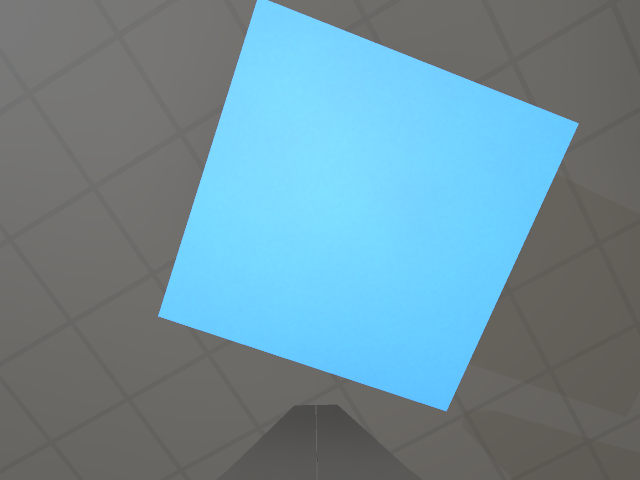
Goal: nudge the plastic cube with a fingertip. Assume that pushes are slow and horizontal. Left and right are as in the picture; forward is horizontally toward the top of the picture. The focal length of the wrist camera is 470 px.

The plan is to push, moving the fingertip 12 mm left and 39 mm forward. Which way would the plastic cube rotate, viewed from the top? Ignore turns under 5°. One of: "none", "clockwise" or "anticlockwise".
clockwise

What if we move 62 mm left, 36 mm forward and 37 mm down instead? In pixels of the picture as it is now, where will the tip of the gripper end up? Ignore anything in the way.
(116, 243)

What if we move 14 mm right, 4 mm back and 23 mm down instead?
(361, 381)

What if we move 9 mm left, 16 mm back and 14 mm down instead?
(286, 438)
